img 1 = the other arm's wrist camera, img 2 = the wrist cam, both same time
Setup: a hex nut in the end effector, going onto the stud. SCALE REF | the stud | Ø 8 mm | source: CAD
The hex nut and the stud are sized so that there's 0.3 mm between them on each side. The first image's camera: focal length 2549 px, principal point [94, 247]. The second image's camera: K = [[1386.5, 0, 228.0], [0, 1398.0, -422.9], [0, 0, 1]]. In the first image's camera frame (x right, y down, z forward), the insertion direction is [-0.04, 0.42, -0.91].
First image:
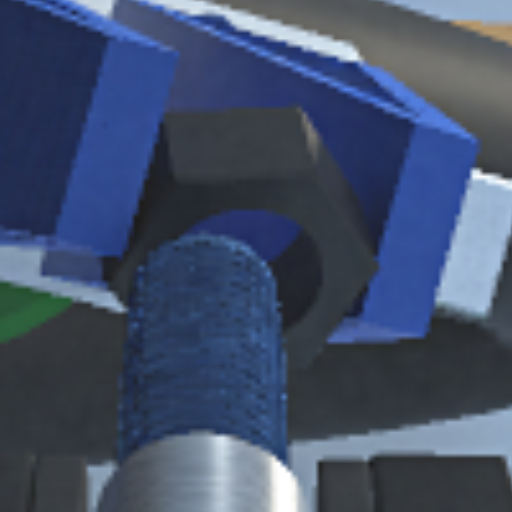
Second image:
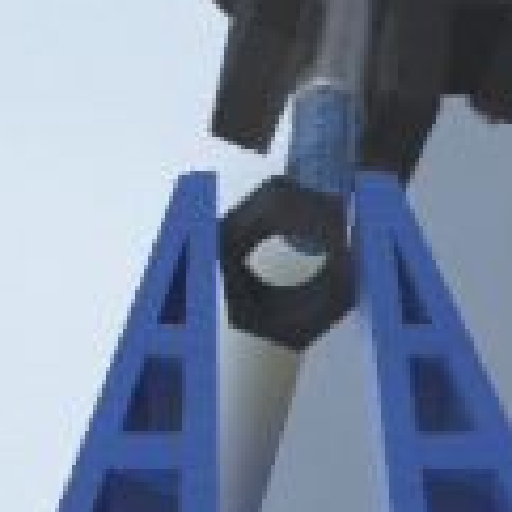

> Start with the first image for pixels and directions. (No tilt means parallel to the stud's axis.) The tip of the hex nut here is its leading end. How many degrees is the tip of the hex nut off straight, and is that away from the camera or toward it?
8.7°, away from the camera

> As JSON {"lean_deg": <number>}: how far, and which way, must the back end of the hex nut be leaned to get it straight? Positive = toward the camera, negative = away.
{"lean_deg": -8.7}

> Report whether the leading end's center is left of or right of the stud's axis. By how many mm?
Right, 2 mm

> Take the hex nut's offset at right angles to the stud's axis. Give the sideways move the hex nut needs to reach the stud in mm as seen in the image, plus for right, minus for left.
-2 mm

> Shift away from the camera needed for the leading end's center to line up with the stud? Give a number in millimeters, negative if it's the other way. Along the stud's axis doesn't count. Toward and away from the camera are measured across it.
-1

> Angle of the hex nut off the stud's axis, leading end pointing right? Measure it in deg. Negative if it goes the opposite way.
5.8

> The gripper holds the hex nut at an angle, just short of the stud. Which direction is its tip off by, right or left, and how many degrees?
Right, 5.8 degrees

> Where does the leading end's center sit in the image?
[242, 277]

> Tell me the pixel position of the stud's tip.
[203, 300]

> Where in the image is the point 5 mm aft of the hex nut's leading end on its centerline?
[232, 226]

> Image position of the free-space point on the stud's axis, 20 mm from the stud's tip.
[204, 149]

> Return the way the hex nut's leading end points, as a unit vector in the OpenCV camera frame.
[0.06, 0.55, -0.83]

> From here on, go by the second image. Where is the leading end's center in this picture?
[285, 243]

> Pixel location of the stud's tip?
[310, 222]

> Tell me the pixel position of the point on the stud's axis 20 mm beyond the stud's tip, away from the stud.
[290, 348]

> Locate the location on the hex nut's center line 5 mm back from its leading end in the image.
[287, 268]

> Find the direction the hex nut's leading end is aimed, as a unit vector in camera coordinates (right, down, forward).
[0.00, -0.01, 1.00]

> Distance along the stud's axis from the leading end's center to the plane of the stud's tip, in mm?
4 mm

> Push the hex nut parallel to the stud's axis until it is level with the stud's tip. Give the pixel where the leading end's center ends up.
[289, 220]

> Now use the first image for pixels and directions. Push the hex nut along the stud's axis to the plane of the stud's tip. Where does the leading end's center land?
[243, 313]

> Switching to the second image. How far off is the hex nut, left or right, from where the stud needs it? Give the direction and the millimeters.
2 mm left

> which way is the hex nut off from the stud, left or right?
left
